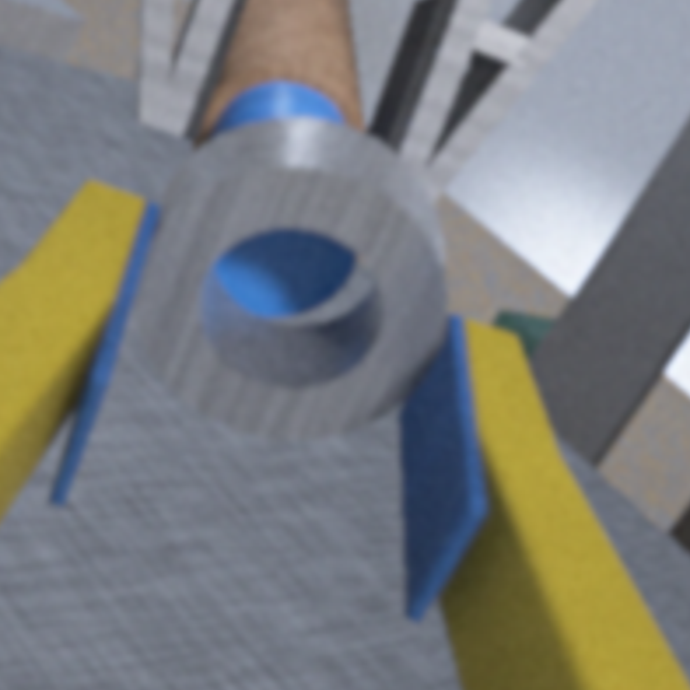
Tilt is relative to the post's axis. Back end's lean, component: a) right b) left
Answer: b
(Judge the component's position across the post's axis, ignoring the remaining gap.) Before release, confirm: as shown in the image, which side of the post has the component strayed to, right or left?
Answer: Right
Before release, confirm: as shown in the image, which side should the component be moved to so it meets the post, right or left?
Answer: Left
